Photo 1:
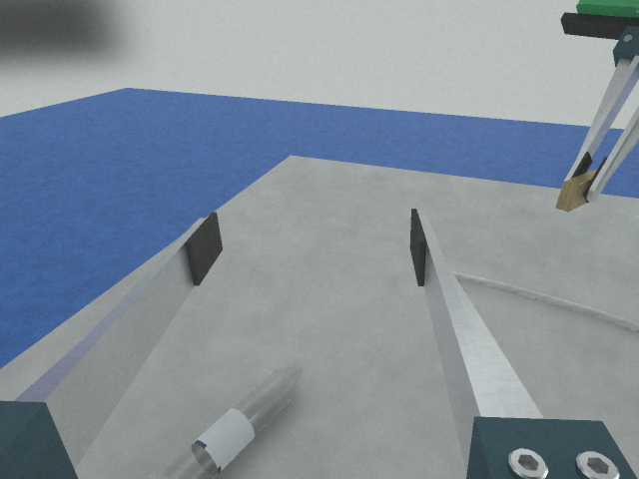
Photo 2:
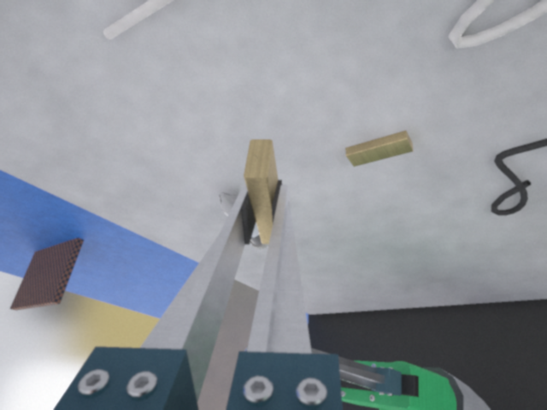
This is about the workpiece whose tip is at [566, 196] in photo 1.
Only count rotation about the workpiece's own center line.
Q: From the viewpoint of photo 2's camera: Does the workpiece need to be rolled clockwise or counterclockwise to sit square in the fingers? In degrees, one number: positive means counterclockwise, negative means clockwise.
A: 3
